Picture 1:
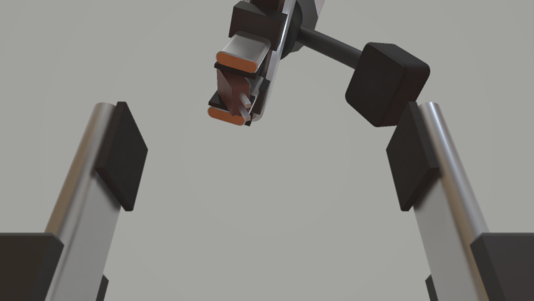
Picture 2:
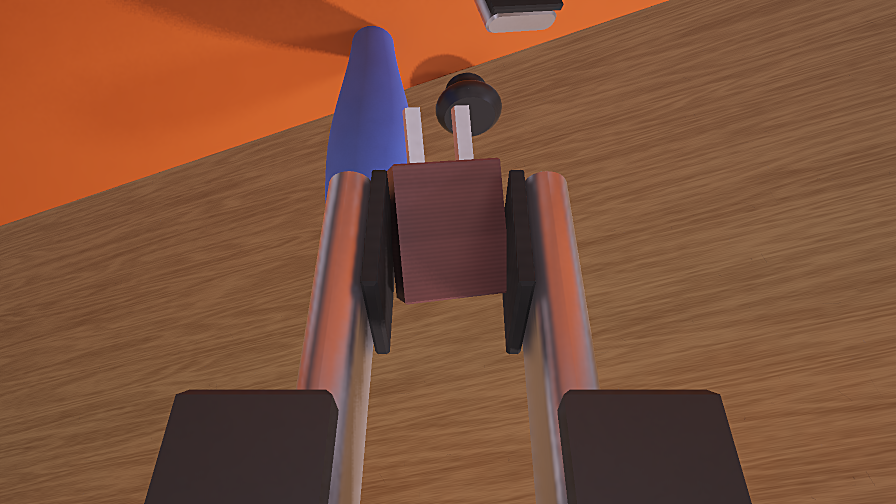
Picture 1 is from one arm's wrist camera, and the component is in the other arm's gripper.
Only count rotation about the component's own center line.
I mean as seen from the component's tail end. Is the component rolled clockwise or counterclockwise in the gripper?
Clockwise
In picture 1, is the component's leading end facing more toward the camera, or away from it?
Toward
